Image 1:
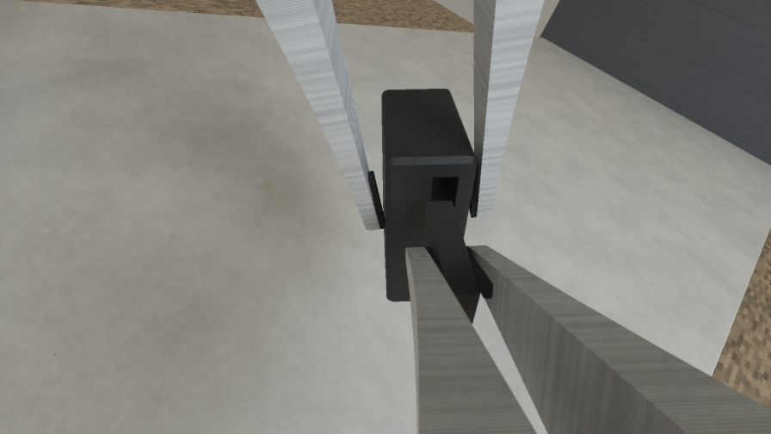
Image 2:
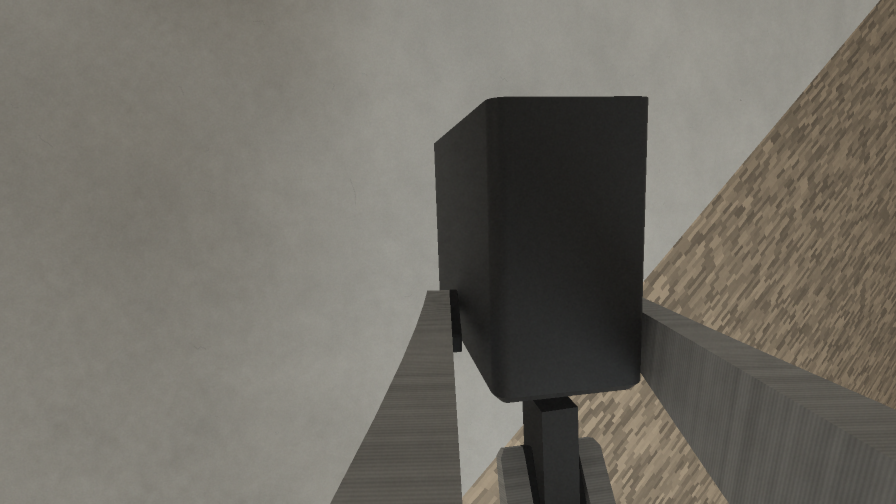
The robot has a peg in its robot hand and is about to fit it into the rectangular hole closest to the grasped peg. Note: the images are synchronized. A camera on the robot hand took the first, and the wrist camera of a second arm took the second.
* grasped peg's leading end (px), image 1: (437, 216)
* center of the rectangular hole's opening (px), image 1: (444, 193)
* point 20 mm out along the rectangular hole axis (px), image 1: (453, 232)
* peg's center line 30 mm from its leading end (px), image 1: (454, 285)
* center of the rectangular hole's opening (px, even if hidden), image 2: (567, 368)
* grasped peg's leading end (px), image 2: (548, 395)
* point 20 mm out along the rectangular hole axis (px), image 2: (566, 448)
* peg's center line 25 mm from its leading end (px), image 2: (551, 488)
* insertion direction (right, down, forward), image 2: [-0.04, -0.99, -0.14]
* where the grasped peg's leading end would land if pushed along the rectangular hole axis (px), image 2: (548, 363)
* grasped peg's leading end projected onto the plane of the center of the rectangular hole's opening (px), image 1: (434, 202)
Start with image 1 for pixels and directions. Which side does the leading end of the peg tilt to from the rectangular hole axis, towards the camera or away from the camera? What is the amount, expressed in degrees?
towards, 1°
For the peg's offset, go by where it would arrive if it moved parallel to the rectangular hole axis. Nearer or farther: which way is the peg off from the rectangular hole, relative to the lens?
Farther
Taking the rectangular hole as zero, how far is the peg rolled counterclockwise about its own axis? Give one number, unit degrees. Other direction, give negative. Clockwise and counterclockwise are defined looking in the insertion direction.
0
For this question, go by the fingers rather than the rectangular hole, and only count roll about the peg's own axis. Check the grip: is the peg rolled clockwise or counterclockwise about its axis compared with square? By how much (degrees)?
0°
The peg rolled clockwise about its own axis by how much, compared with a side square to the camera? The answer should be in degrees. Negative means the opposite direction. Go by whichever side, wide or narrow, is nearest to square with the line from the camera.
+15
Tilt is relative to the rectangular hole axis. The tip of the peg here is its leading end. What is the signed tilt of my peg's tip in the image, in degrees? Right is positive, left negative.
-2°
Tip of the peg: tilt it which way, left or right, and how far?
2° to the right
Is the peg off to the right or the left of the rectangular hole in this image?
The left
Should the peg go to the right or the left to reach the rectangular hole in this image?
The right
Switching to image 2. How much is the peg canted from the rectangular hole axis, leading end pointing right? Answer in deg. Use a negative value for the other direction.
-1
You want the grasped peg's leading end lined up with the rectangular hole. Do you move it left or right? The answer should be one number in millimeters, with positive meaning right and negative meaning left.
+4.3
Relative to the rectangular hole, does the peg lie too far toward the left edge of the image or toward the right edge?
It lies too far toward the left edge.
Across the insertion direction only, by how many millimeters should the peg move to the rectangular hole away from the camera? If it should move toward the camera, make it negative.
-2.3 mm
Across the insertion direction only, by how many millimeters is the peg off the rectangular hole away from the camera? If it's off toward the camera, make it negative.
+2.3 mm
